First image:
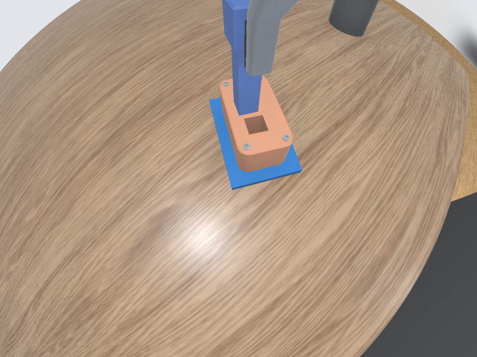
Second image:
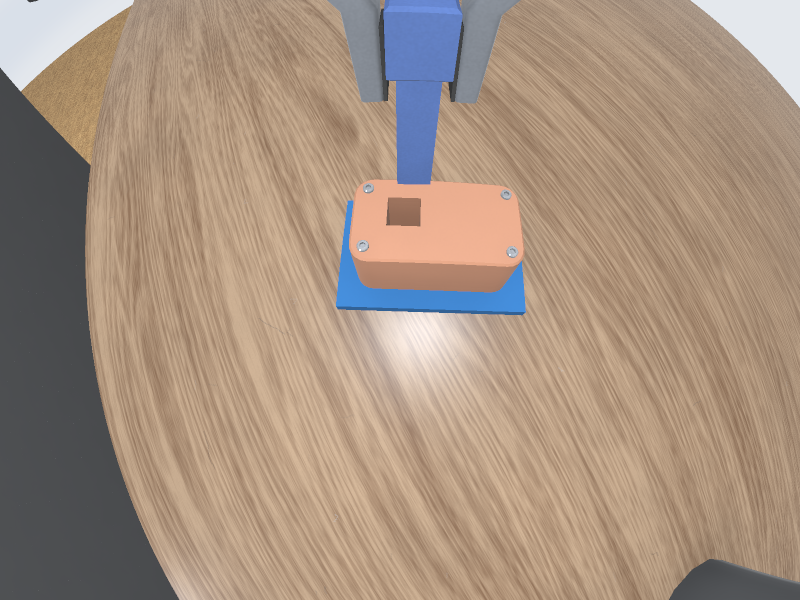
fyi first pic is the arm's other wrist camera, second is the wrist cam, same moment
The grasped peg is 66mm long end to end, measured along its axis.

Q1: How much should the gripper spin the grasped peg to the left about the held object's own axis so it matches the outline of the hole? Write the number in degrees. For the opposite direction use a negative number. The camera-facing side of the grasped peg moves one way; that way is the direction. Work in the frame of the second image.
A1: +2

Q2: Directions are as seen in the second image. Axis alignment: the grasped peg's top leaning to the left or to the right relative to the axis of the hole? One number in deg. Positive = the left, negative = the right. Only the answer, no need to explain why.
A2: -1

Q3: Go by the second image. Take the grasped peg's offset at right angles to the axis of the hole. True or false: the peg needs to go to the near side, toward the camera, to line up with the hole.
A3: True
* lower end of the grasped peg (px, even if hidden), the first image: [245, 107]
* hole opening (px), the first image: [256, 124]
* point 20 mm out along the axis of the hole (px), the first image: [257, 104]
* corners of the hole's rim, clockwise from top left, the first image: [243, 118], [262, 114], [268, 130], [249, 134]
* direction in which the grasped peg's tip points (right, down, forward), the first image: [-0.01, 0.32, 0.95]
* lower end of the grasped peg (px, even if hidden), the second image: [413, 172]
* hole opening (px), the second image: [403, 211]
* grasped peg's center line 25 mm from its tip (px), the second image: [416, 121]
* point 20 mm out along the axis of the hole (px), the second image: [403, 179]
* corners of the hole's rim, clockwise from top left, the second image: [388, 197], [420, 198], [420, 226], [386, 225]
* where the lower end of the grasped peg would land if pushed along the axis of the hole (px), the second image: [412, 198]
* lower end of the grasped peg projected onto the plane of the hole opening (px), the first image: [245, 122]
